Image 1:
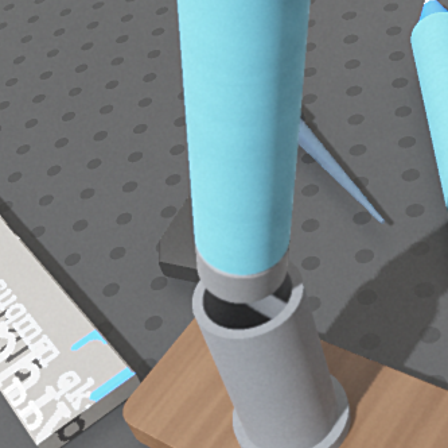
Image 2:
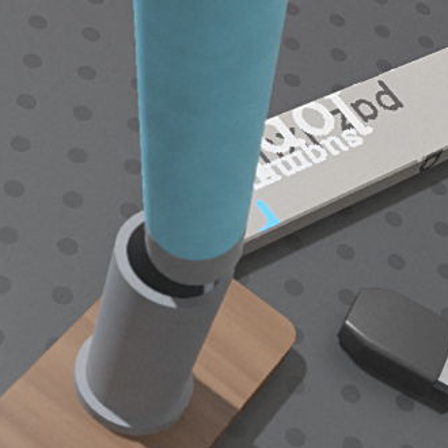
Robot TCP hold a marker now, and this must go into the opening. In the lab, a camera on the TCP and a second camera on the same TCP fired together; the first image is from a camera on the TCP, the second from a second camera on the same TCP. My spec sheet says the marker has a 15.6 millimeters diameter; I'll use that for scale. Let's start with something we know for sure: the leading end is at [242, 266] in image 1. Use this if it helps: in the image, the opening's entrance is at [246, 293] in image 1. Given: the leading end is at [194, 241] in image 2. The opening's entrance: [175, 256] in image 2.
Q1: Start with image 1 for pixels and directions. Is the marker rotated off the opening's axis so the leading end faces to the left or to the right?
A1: Left

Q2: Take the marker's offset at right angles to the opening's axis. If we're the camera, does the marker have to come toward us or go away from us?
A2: toward us

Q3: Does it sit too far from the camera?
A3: Yes.

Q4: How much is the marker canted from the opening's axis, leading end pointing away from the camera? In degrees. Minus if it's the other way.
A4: +15

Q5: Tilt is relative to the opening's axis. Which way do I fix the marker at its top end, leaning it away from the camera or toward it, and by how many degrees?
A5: Away from the camera, 15°
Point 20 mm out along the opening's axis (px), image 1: [217, 212]
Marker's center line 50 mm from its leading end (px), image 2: [208, 28]
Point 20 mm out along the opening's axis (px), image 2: [205, 169]
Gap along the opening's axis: 5 mm
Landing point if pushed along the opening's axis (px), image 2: [187, 259]
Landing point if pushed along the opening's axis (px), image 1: [248, 284]
